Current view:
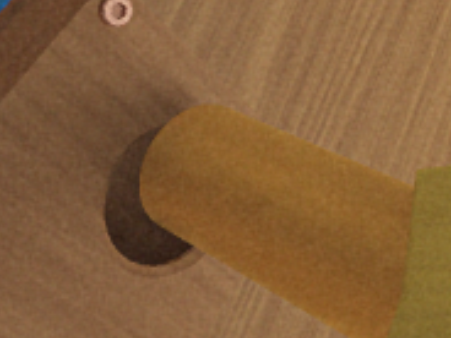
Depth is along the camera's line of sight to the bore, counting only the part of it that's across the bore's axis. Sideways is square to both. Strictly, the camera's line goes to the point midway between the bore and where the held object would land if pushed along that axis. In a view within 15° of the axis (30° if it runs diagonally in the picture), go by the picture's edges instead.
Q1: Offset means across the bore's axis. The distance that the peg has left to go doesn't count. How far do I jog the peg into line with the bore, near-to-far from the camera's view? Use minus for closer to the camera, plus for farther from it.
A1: +3.4 mm
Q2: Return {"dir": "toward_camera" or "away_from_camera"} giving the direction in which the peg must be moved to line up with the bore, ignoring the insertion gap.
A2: {"dir": "away_from_camera"}
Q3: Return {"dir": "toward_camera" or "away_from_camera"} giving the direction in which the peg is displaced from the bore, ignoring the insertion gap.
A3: {"dir": "toward_camera"}
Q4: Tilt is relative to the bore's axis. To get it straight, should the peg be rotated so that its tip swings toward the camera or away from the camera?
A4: Away from the camera
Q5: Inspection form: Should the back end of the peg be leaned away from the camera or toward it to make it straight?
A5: The back end should be leaned 4° toward the camera.
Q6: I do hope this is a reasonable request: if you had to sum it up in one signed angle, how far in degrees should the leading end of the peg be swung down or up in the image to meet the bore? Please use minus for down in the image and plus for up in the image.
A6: -7°
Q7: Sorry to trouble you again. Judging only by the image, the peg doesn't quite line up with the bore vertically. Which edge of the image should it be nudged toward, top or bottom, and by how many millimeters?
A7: Bottom, 7.8 mm
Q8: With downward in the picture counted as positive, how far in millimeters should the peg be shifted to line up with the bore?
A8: +7.8 mm
